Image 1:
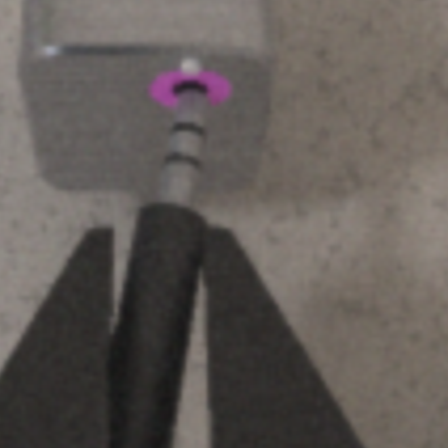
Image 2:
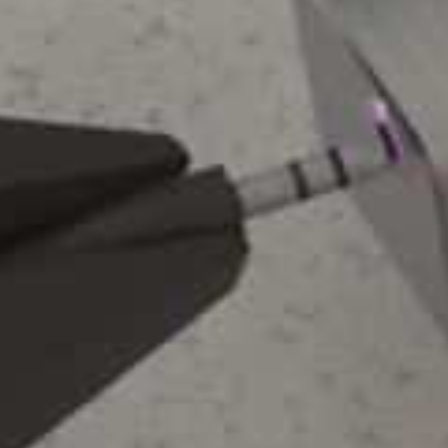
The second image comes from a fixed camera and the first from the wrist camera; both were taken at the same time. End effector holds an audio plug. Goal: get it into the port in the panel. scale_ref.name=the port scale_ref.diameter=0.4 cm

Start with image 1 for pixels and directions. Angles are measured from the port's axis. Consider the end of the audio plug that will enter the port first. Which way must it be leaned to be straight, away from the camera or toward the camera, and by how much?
Toward the camera, 3°
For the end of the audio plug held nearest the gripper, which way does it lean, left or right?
left
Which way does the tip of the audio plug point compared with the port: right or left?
Right
